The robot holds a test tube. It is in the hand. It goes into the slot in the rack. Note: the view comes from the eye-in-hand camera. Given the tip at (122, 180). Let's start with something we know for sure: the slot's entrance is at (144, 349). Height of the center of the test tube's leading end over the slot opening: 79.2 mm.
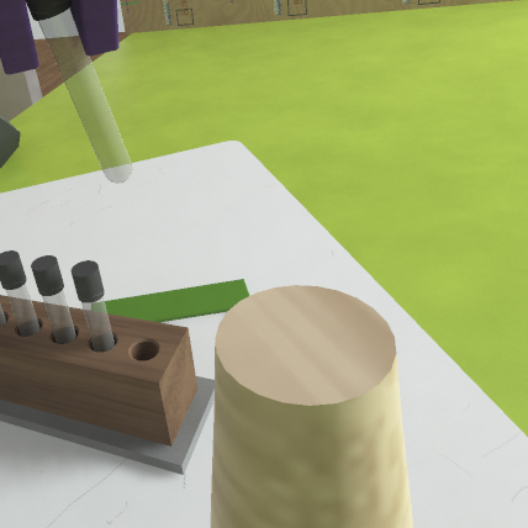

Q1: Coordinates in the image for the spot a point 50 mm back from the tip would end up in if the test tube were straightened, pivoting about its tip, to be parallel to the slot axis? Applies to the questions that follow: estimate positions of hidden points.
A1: (87, 1)
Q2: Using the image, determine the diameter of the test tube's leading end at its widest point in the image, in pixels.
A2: 13 px
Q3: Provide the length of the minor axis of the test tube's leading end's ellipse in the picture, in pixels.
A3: 7 px
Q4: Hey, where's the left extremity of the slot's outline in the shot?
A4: (130, 352)
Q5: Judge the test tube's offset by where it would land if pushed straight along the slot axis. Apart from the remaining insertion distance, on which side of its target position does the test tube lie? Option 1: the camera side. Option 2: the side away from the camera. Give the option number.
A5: 1
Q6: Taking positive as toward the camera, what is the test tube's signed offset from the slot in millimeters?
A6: +16.2 mm
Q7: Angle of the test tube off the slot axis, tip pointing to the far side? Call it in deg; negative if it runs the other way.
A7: 6
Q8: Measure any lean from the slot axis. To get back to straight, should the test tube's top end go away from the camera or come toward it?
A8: Away
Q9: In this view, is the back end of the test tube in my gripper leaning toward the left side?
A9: Yes
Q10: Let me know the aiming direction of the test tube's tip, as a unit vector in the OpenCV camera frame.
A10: [0.32, 0.76, 0.57]
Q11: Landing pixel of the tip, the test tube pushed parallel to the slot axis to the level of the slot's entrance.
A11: (161, 378)
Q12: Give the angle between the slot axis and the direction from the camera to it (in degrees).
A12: 48°
